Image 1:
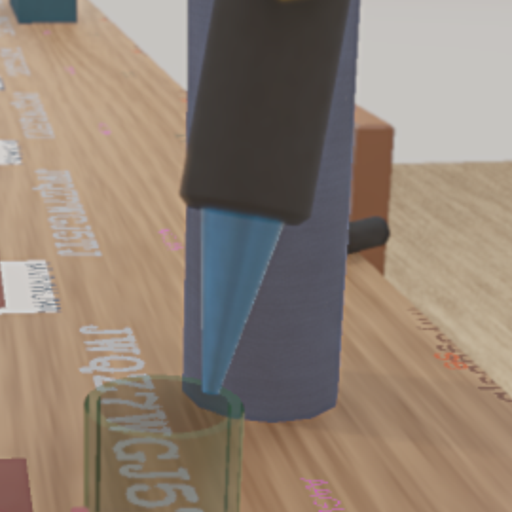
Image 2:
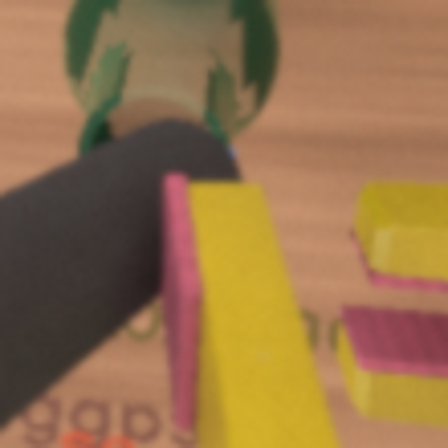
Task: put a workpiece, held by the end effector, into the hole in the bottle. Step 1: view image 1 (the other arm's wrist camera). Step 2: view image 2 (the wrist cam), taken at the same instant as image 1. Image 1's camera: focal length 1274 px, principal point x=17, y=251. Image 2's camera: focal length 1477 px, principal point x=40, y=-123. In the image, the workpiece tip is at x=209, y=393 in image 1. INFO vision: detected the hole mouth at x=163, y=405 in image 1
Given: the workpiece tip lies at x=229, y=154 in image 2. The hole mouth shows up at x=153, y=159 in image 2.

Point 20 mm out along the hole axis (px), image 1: x=167, y=231
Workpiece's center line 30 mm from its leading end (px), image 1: x=262, y=106
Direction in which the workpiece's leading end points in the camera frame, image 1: [-0.18, 0.98, 0.02]
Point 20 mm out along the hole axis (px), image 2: x=141, y=240
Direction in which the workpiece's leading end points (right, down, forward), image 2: [0.38, 0.01, 0.93]
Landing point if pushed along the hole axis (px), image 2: x=229, y=137
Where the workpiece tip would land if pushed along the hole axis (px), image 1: x=208, y=436
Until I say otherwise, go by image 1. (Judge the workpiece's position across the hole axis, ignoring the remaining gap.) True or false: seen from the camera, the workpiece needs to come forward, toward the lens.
False
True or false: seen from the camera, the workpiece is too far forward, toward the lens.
True
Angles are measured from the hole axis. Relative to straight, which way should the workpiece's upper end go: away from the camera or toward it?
Its upper end should go toward the camera.
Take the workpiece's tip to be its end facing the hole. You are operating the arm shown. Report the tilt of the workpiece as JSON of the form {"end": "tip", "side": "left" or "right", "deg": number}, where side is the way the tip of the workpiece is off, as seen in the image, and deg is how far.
{"end": "tip", "side": "left", "deg": 8.6}
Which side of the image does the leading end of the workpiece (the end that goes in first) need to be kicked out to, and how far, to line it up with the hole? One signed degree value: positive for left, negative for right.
-8.6°
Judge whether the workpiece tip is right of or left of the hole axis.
Right
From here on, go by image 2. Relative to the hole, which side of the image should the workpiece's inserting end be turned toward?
Left
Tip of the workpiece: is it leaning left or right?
Right.
